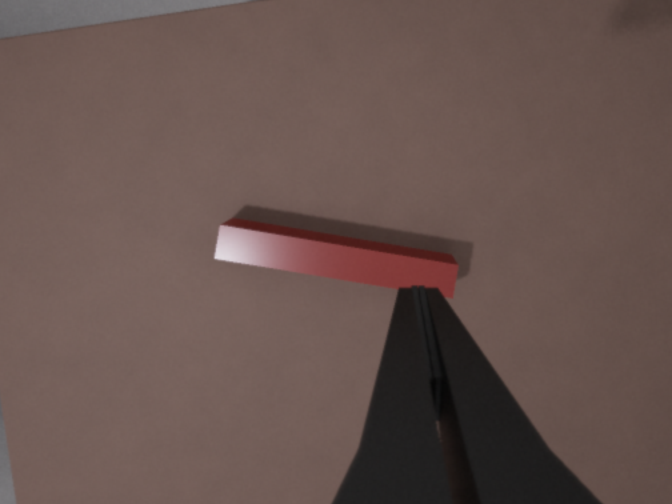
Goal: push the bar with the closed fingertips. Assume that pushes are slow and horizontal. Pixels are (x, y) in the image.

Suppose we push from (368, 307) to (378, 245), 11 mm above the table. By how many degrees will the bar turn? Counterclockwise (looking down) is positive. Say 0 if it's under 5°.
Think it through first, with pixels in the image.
In the image, it goes mostly up.
The center of mass is at (337, 256).
The push's line passes right of the center of mass.
Pushing up, right of the center of mass, turns it counterclockwise.
Answer: 19
